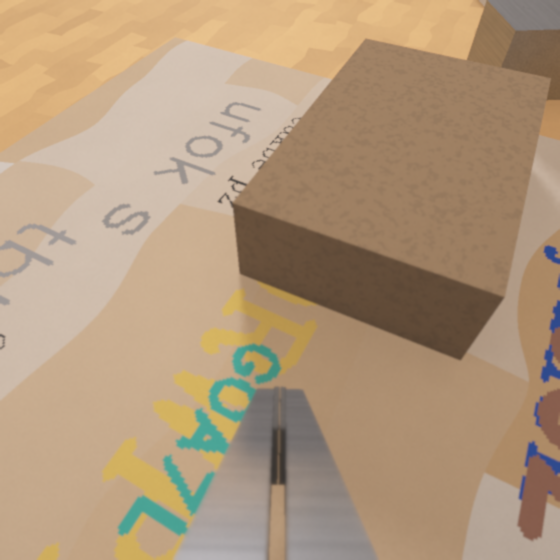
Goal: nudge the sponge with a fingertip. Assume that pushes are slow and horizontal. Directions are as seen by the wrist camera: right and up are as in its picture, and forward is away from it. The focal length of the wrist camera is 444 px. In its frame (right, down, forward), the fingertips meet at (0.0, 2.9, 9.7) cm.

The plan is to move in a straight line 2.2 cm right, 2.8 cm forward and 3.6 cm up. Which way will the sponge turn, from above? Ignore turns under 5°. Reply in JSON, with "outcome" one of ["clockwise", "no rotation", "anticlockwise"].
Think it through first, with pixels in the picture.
The push goes from (279, 411) to (358, 255).
In the picture, it goes mostly up.
The center of mass is at (404, 170).
The push's line passes through the center of mass.
Pushing up, through the center of mass, slides it with almost no turn.
Answer: {"outcome": "no rotation"}
